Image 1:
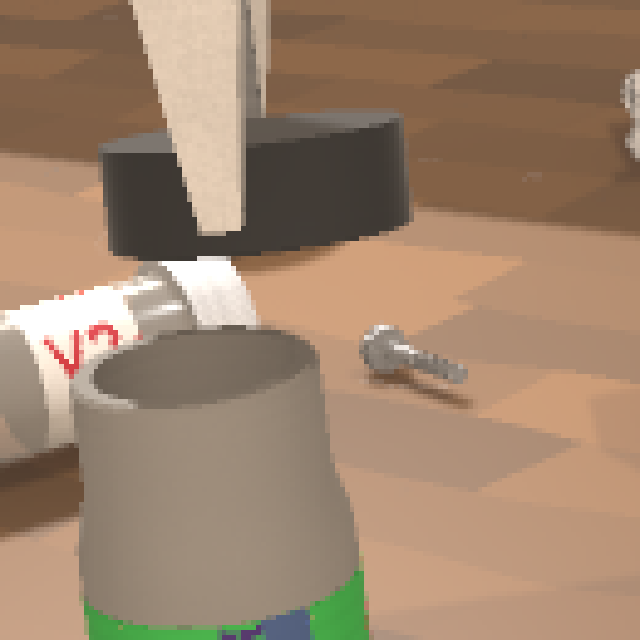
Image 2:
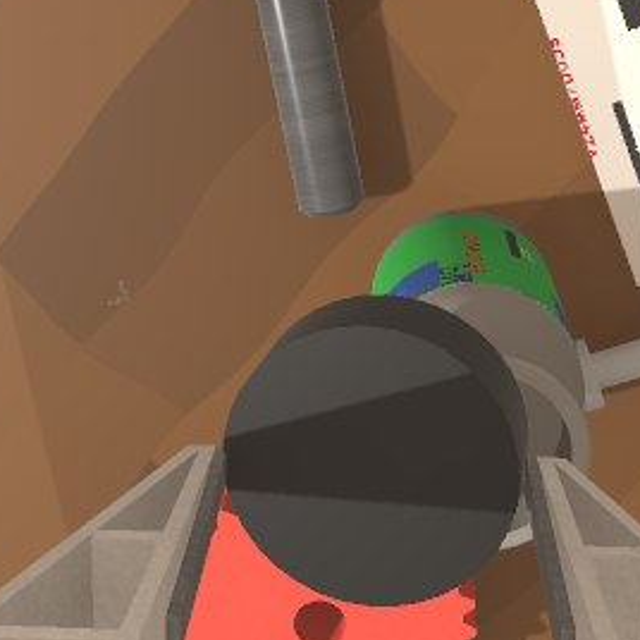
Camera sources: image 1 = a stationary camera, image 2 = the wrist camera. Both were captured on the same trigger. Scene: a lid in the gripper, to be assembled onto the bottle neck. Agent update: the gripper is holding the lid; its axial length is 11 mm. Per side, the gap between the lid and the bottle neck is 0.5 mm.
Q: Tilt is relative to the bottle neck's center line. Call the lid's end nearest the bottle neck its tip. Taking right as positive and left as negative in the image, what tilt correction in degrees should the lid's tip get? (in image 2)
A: -9.8°
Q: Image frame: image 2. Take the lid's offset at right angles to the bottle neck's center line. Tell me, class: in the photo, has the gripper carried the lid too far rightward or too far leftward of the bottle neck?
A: It has carried it too far leftward.
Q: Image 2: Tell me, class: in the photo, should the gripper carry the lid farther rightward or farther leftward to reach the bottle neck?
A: It should carry it farther rightward.
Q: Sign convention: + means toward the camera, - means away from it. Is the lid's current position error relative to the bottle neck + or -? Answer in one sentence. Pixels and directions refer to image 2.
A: The error is +.
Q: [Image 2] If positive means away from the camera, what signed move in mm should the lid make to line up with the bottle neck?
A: +8.6 mm
